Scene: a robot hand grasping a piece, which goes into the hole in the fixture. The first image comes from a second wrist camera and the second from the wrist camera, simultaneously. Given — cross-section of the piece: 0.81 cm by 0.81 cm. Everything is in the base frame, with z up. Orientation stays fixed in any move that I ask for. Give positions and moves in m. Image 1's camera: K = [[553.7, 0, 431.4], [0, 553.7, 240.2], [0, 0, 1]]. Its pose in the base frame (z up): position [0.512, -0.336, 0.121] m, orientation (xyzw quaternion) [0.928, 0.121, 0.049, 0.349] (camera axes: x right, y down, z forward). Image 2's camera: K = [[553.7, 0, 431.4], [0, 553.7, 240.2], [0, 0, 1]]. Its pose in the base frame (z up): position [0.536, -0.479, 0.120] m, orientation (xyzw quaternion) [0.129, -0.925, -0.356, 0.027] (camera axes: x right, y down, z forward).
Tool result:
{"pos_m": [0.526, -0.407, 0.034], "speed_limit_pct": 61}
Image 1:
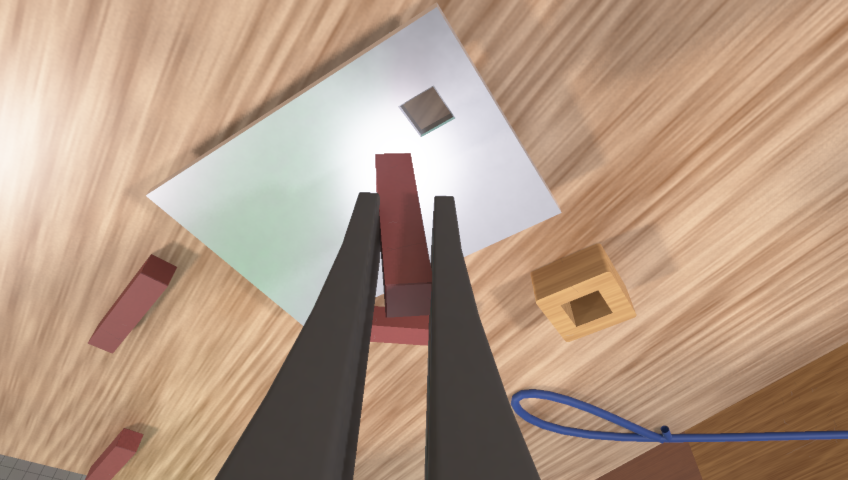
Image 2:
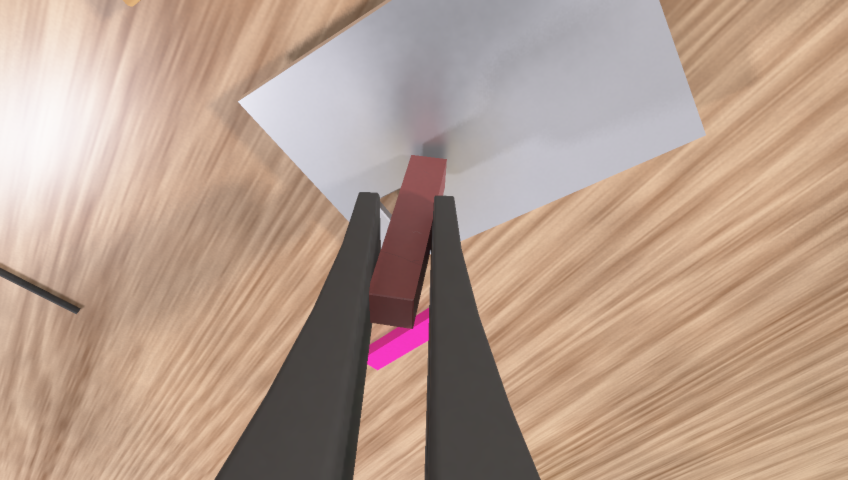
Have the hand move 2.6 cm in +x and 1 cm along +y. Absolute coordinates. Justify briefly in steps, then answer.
Now at [0.526, -0.407, 0.034]
Move by [0.026, 0.010, 0.000]
x: 0.526 + 0.026 = 0.552
y: -0.407 + 0.010 = -0.397
z: 0.034 + 0.000 = 0.034
Answer: [0.552, -0.397, 0.034]
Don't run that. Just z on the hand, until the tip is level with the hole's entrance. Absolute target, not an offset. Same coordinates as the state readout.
[0.526, -0.407, 0.031]
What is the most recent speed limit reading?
61%
